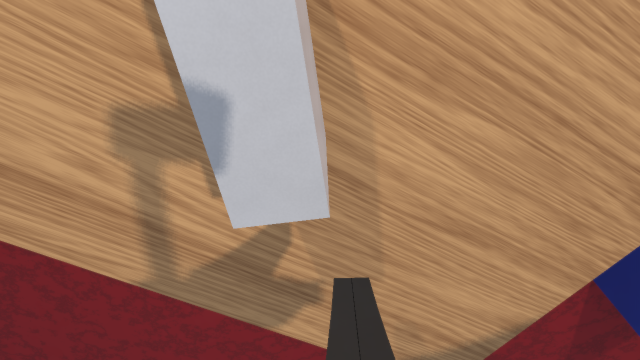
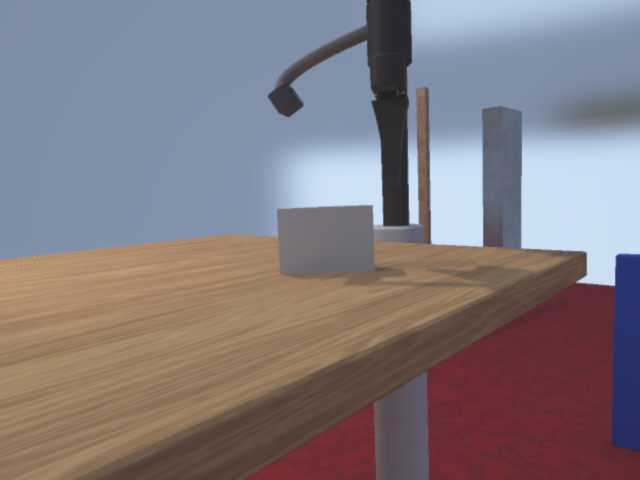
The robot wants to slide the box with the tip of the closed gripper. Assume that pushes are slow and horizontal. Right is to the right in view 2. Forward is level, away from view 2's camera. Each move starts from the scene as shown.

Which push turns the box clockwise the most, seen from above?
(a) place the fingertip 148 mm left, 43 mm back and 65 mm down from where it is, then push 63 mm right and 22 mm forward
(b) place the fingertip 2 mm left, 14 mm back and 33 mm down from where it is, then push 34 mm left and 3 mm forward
(a)
